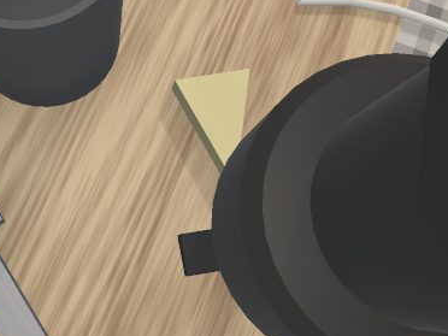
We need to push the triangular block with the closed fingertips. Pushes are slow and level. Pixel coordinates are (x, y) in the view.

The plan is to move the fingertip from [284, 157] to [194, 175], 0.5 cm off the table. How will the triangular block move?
It slides, and turns clockwise by about 40° (seen from above).
